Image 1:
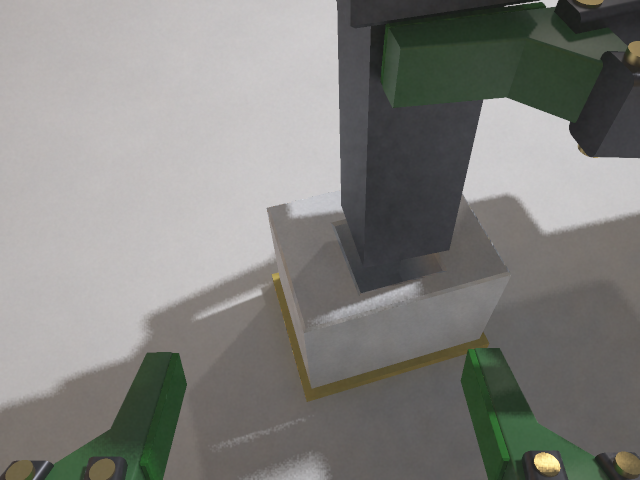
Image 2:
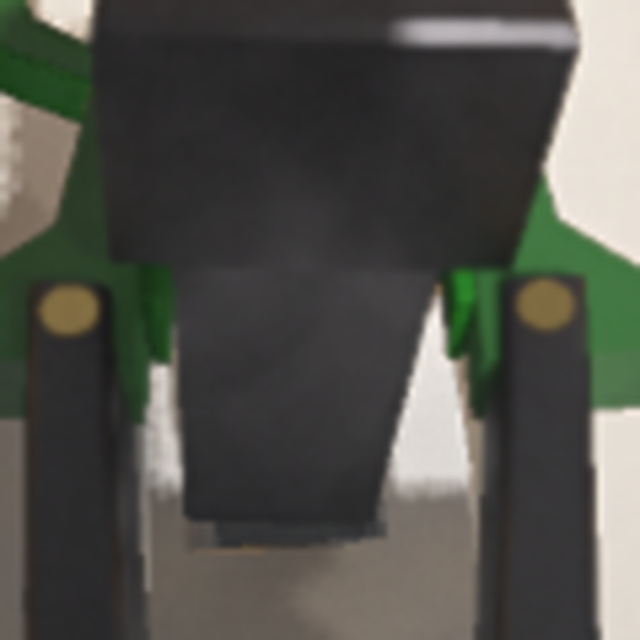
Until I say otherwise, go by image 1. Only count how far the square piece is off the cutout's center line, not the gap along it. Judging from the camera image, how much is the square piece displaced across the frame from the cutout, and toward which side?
1.0 mm toward the right
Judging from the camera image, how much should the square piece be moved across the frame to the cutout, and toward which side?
1.0 mm toward the left
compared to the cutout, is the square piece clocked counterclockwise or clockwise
clockwise
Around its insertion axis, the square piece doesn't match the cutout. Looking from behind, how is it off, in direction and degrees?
Clockwise by 3°
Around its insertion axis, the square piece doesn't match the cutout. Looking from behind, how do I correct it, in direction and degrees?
Counter-clockwise by 3°
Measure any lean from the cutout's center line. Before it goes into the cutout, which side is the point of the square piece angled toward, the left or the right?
It's angled toward the right.
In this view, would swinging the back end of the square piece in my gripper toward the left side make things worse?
Yes
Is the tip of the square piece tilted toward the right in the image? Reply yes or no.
yes
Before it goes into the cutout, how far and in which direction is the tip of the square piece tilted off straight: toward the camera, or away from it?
5° toward the camera
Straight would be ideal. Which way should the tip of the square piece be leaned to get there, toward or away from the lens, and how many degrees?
Away from the lens, 5°
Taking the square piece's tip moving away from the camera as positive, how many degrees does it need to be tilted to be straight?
5°
